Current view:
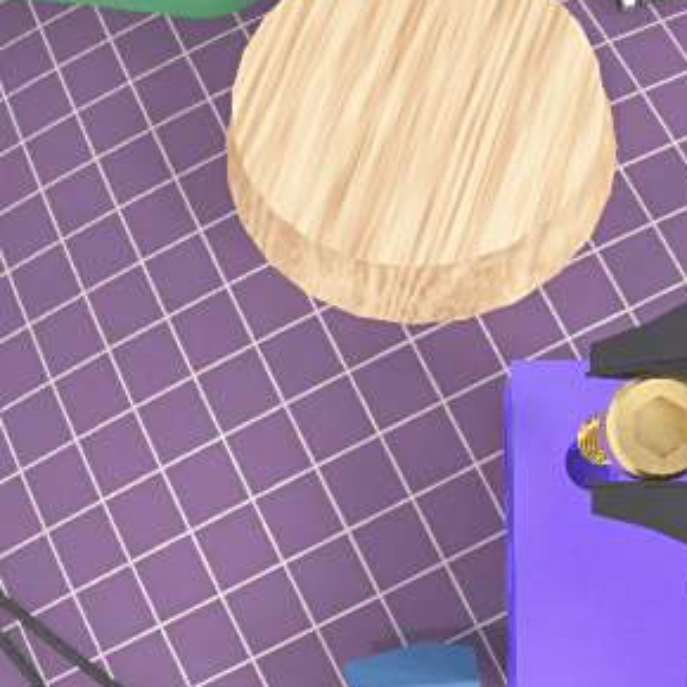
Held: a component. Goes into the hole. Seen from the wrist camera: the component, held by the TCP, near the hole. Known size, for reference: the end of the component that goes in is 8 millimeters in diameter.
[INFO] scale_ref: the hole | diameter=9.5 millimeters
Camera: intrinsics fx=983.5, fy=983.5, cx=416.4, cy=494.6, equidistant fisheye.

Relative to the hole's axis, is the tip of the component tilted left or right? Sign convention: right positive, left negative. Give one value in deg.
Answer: 0
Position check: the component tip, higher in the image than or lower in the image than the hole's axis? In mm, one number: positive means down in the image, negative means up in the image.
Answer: -3
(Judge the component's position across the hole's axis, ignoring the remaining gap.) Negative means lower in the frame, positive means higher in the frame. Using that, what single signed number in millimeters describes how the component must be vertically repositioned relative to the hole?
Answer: -3 mm
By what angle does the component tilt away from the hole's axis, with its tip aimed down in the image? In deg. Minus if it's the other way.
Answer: -7
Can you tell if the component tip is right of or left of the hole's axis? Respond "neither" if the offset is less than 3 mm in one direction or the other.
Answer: neither
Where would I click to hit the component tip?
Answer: (602, 439)
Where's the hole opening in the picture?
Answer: (593, 462)
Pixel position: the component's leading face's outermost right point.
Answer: (626, 439)
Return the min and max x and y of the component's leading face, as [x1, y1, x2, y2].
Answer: [577, 415, 625, 463]
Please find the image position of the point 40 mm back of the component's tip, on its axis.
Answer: (655, 427)
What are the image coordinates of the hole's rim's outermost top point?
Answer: (592, 434)
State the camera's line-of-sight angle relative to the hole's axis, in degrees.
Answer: 11°
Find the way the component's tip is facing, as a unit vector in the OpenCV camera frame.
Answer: [0.03, -0.02, 1.00]
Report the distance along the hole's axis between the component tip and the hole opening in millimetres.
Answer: Hard to tell from nearly end-on: about 0 to 15 mm. A side view would help.
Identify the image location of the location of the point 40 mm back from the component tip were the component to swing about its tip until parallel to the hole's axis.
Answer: (654, 388)
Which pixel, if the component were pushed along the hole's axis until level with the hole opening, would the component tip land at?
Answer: (594, 446)
